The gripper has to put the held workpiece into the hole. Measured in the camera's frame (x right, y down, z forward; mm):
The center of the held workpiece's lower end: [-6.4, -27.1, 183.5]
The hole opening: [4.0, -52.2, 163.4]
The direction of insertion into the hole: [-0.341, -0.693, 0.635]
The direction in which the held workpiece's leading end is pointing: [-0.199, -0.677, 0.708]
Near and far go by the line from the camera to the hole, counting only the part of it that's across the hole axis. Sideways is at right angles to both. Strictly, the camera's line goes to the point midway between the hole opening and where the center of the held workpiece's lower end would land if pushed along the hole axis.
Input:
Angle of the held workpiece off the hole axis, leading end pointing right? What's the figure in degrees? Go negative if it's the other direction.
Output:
6
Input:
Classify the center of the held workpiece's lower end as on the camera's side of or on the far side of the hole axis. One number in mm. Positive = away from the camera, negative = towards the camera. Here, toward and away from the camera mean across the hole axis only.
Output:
24
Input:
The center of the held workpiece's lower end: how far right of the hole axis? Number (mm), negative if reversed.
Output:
-24
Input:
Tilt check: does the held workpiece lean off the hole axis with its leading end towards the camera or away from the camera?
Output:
away
